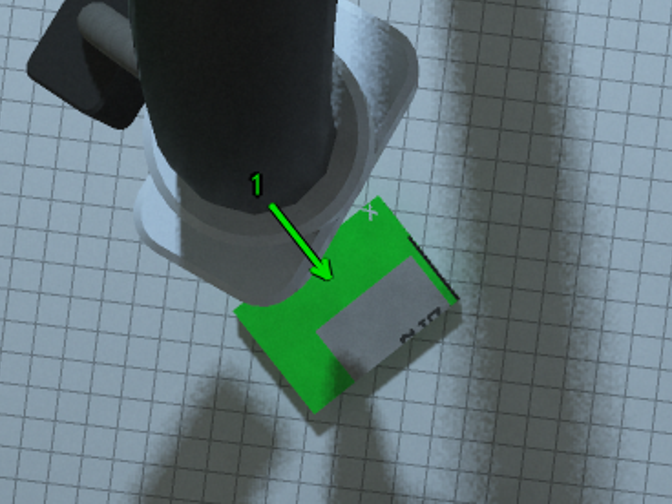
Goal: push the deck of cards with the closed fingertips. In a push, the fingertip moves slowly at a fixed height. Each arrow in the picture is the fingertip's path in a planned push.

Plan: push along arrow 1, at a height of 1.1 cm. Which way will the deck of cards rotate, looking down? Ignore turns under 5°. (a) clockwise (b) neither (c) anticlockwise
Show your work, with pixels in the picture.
The push goes from (272, 206) to (328, 276).
In the picture, it goes mostly down.
The center of mass is at (347, 303).
The push's line passes through the center of mass.
Pushing down, through the center of mass, slides it with almost no turn.
Answer: b
